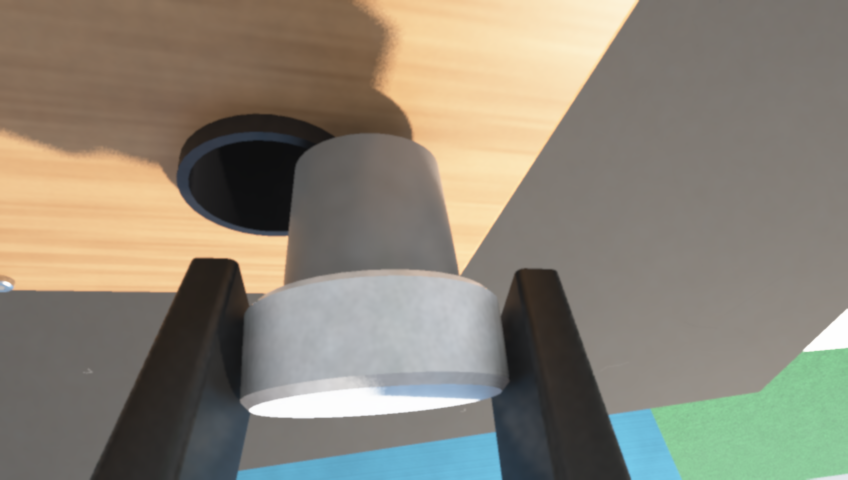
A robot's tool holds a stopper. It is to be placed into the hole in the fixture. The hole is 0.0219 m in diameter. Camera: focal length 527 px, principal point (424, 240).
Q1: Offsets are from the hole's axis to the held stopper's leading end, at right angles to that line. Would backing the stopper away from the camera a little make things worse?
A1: No
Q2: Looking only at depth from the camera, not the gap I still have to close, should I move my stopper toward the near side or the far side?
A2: Toward the far side.
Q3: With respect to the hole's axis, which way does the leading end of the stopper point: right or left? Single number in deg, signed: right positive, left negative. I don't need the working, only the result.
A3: 0
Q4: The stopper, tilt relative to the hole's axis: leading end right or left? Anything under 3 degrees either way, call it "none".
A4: none
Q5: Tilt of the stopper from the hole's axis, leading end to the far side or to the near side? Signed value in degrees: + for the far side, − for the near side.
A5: -8
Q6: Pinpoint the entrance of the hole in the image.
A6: (270, 191)
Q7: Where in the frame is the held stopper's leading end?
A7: (367, 173)
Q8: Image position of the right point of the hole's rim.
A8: (347, 192)
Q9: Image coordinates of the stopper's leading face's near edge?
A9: (374, 133)
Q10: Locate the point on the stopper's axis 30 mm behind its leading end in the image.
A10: (378, 400)
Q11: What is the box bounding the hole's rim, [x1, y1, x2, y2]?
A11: [188, 140, 347, 231]
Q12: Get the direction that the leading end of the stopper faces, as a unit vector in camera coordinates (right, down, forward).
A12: [-0.08, -0.92, 0.38]
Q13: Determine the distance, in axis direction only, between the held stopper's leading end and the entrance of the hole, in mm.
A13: 1.5 mm
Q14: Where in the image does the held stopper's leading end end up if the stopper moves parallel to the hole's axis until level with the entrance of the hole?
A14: (367, 165)
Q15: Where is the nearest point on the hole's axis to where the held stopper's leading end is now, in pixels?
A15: (270, 200)
